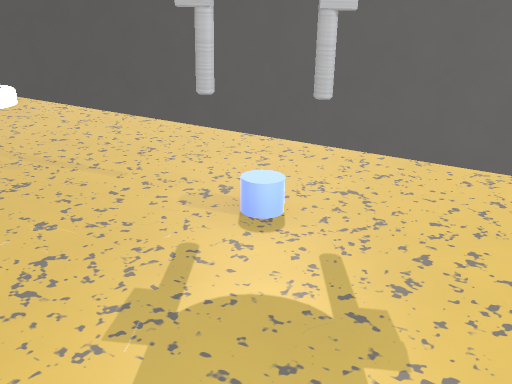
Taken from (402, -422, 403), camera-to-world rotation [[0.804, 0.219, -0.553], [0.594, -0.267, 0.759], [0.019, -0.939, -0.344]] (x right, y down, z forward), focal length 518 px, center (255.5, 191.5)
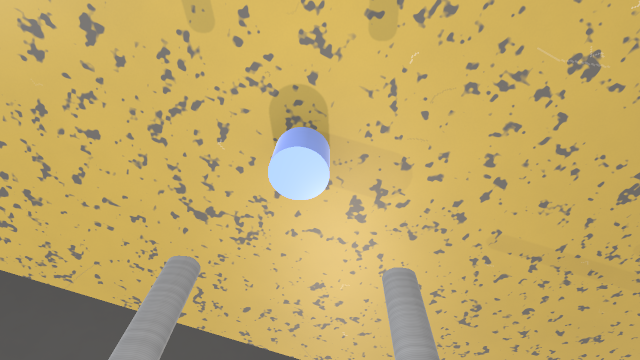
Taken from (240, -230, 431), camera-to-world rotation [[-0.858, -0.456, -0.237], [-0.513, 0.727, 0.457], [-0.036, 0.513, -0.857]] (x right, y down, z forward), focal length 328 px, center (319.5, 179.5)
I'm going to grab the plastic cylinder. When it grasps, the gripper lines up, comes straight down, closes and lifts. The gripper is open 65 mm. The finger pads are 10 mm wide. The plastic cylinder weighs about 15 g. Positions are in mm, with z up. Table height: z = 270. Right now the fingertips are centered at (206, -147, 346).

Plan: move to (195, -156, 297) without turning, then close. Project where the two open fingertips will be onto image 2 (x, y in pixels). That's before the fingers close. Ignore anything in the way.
(264, 187) and (397, 194)

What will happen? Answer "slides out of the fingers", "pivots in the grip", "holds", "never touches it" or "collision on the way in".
never touches it
